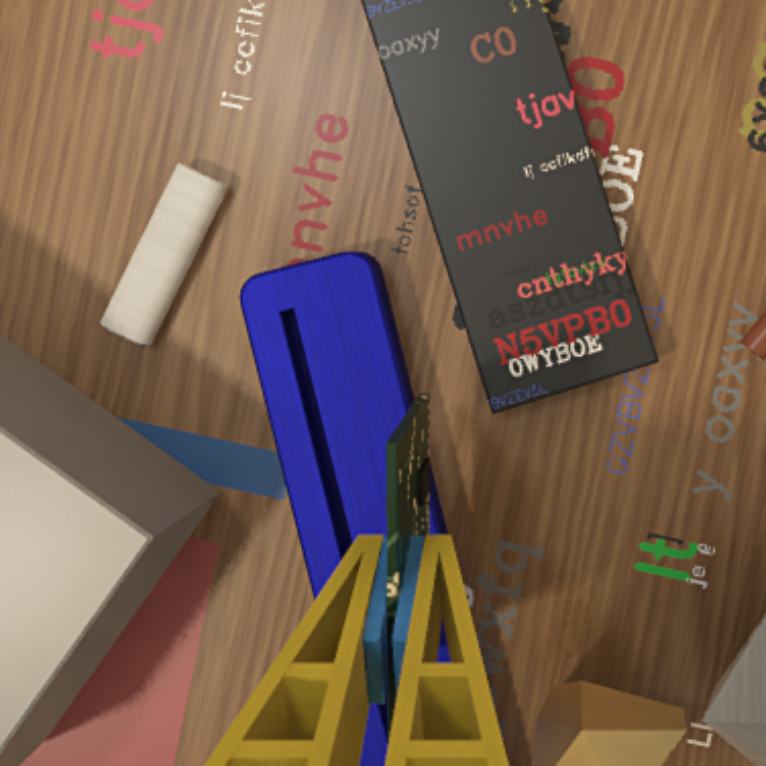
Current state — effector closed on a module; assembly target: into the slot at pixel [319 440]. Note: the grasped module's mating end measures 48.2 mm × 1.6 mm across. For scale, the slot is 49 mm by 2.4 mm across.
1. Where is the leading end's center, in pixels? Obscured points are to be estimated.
[425, 526]
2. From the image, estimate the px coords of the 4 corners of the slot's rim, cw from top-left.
[280, 311], [293, 308], [357, 568], [345, 571]
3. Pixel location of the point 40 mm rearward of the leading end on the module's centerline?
[395, 607]
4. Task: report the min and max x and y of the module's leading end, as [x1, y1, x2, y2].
[420, 395, 431, 656]
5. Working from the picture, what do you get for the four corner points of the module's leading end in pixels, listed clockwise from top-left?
[420, 395], [429, 395], [431, 656], [422, 656]
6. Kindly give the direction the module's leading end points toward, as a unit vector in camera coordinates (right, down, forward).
[0.00, -0.06, 1.00]
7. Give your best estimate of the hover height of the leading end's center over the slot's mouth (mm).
4 mm
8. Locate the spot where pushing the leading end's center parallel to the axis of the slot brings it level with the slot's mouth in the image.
[429, 520]
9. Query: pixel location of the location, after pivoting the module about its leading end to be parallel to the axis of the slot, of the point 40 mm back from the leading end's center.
[389, 595]
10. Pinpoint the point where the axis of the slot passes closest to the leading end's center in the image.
[313, 444]
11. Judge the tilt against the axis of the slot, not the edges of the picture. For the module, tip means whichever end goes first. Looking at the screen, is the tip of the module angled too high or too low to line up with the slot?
Too high
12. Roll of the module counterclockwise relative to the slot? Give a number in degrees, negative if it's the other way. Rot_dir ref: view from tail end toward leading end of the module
-14
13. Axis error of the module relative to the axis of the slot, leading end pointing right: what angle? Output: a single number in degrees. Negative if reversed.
-1
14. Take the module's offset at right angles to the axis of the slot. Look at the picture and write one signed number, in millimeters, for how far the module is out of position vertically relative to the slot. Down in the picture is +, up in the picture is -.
+15 mm
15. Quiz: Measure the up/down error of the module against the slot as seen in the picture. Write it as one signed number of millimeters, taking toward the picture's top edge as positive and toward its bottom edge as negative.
-15 mm
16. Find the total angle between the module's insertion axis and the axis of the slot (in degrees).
3 degrees
